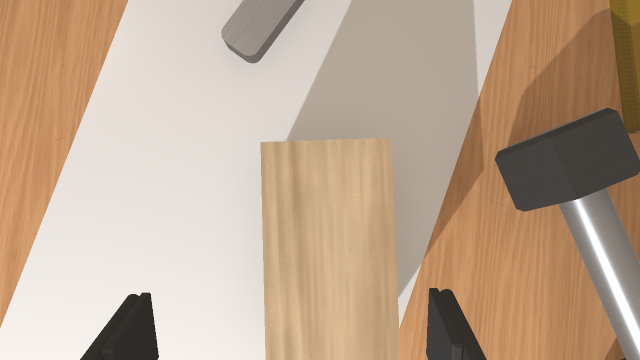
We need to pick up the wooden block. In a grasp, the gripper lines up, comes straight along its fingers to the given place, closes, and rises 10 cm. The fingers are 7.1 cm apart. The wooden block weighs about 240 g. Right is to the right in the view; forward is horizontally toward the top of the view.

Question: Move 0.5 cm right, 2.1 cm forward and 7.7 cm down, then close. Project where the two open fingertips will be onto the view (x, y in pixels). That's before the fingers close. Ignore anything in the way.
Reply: (232, 232) and (401, 229)

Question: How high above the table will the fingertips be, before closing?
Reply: 8.1 cm

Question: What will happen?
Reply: The fingers miss it, and close on air.
